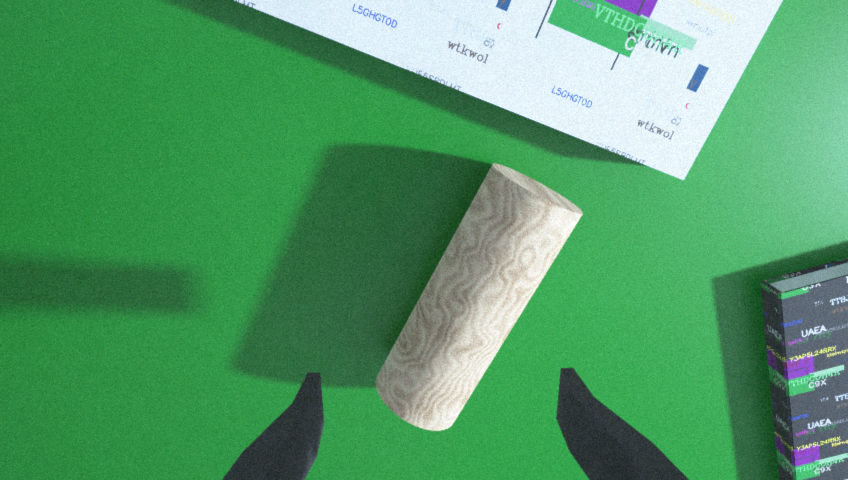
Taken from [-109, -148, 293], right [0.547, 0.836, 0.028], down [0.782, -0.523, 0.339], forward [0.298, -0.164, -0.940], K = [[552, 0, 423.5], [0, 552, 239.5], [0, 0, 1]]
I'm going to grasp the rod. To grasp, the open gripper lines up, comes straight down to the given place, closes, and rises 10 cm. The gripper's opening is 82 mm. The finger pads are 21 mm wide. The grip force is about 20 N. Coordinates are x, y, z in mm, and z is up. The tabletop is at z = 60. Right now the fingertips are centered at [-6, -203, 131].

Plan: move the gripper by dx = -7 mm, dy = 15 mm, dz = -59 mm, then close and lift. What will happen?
It's held firmly, and lifts cleanly.

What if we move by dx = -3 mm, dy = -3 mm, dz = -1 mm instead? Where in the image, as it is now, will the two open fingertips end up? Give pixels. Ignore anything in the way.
[311, 394] and [546, 389]

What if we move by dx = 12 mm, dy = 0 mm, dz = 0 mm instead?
[343, 422] and [574, 418]
